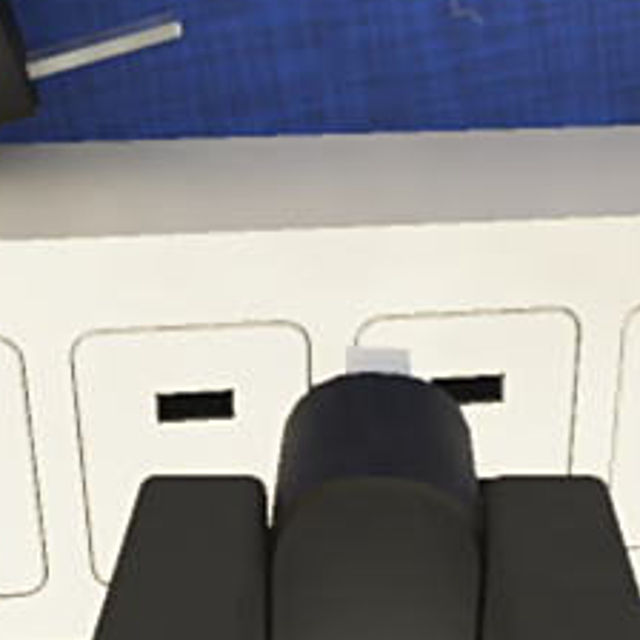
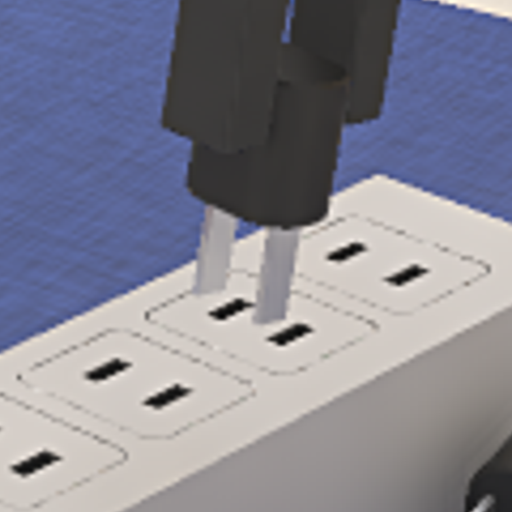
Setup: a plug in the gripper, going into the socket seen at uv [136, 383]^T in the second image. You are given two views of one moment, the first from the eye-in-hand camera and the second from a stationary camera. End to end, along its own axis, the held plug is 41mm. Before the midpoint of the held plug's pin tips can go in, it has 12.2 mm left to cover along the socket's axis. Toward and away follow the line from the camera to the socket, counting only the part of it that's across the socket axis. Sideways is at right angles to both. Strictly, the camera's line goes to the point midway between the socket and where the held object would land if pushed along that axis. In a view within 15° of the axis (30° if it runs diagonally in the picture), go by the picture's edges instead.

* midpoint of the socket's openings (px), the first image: (465, 442)
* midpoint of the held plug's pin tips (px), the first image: (375, 412)
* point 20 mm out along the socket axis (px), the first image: (505, 527)
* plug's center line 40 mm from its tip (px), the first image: (375, 604)
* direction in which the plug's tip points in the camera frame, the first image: [-0.03, -0.46, 0.89]
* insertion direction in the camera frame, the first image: [-0.19, -0.49, 0.85]
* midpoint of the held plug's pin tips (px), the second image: (238, 308)
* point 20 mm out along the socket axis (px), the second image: (138, 267)
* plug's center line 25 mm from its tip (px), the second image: (263, 158)
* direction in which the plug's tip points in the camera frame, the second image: [-0.13, 0.95, 0.27]
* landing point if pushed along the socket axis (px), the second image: (236, 378)
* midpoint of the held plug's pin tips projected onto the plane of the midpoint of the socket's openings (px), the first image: (358, 365)
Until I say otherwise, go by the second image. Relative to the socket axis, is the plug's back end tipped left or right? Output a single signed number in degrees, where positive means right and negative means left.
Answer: +8
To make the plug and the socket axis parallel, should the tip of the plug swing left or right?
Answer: right
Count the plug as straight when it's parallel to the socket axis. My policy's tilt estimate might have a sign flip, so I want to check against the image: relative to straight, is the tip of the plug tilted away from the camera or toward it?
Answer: The tip is tilted toward the camera.
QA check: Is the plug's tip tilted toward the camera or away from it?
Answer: The tip is tilted 5° toward the camera.
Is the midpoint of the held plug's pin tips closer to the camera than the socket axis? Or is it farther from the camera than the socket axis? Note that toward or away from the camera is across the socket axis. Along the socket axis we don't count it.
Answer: farther
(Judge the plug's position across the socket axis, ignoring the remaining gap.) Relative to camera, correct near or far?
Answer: Near
